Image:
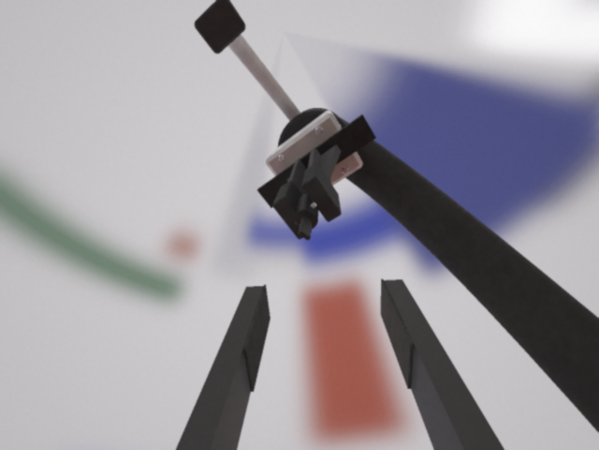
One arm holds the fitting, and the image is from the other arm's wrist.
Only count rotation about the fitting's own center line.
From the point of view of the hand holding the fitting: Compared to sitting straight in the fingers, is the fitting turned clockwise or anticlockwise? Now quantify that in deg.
18.1° clockwise
